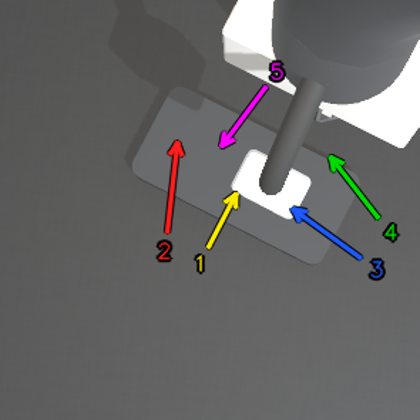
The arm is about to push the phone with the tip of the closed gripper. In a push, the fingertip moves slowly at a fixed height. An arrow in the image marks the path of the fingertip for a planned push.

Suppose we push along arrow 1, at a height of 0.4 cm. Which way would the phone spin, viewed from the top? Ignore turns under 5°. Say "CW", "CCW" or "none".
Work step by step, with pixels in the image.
The push goes from [208, 246] to [235, 194].
In the image, it goes mostly up.
The center of mass is at [245, 175].
The push's line passes through the center of mass.
Pushing up, through the center of mass, slides it with almost no turn.
Answer: none
